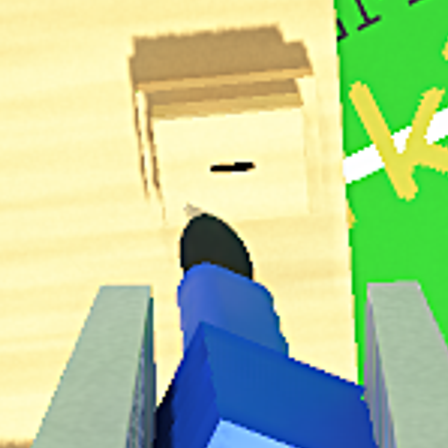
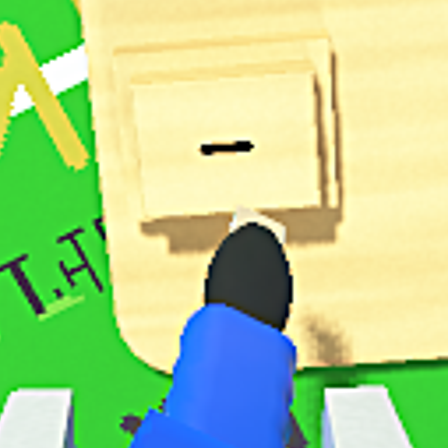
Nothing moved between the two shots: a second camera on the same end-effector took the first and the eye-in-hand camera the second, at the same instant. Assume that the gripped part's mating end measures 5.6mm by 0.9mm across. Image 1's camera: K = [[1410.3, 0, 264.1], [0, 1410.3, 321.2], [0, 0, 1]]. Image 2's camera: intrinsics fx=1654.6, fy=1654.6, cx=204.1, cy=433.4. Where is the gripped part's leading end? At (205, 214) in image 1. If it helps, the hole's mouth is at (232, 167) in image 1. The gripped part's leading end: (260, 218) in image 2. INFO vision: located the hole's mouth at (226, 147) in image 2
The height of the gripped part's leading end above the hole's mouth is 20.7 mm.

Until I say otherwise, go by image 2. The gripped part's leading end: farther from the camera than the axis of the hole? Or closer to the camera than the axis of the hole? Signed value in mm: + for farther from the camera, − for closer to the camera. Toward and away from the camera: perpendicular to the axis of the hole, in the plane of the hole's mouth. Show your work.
Image 2: tip at (260, 218), hole at (226, 147)
Image 1: tip at (205, 214), hole at (232, 167)
Let g be the gap along the axis, d the offset away from image 2's camera, and s the offset to the right in image 2
s ≈ 3.5 mm
In image 2 it looks 6.8 mm out along the axis: 0.28 g + 0.96 d - 0.03 s = 6.8
In image 1 it looks 5.3 mm out along the axis: 0.31 g - 0.95 d - 0.01 s = 5.3
Solving: g = 20.7 mm, d = 1.1 mm
Final answer: 1.1
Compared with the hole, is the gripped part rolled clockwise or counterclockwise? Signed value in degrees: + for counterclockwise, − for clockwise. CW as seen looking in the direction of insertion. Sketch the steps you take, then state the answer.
Across its tip, its midline runs from (235, 206) to (285, 230)
Matched to the hole, that would run from (233, 220) to (288, 217)
So it's rolled about 31° clockwise
Final answer: -31
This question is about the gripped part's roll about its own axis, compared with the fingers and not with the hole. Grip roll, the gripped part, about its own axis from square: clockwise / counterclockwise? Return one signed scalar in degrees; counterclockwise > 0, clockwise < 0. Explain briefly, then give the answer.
Across its tip, its midline runs from (235, 206) to (285, 230)
Square in the fingers, that would run from (233, 218) to (288, 219)
So it's rolled about 26° clockwise
Final answer: -26
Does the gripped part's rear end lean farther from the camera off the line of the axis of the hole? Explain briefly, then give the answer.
If it were straight, the gripped part would be seen about 19° from end-on
It's seen about 22° from end-on
Its rear end leans 22 - 19 = 3° farther from the camera, so its tip points closer to the camera
Final answer: yes
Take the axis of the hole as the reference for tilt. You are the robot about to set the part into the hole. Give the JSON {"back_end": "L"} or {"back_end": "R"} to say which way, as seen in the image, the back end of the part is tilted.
{"back_end": "L"}
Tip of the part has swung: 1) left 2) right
2
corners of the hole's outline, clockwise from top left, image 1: (210, 165), (254, 161), (254, 169), (211, 173)
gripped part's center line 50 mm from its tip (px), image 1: (244, 387)
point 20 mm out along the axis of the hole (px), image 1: (234, 220)
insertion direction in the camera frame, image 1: [-0.03, -0.41, 0.91]
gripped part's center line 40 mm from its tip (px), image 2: (228, 411)
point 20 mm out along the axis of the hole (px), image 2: (225, 206)
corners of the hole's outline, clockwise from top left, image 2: (199, 144), (252, 140), (253, 151), (200, 155)
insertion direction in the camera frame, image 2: [0.02, -0.44, 0.90]
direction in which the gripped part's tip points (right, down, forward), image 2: [0.09, -0.48, 0.87]
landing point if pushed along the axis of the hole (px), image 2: (258, 157)
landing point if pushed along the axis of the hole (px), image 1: (206, 160)
